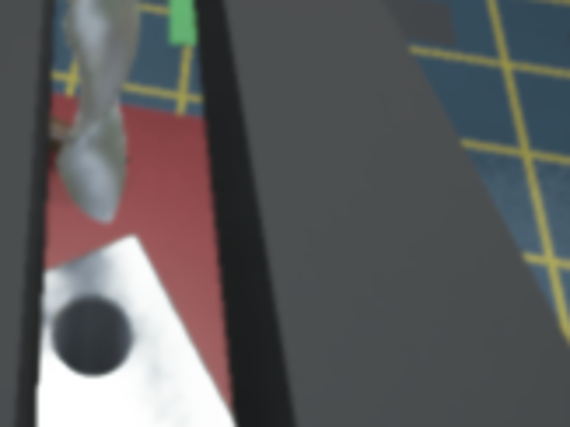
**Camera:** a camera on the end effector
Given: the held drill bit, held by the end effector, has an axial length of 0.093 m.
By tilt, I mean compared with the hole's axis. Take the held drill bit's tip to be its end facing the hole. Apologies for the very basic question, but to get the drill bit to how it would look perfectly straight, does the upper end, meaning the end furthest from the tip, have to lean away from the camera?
No
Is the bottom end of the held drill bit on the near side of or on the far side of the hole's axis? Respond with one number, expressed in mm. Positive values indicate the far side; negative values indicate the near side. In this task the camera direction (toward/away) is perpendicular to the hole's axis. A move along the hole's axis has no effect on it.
19.9
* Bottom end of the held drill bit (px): (89, 197)
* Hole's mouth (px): (92, 335)
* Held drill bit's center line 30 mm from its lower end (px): (99, 51)
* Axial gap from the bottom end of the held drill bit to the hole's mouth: 2.5 mm
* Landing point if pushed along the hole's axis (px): (88, 207)
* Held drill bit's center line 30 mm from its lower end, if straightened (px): (99, 71)
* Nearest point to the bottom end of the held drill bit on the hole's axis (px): (93, 326)
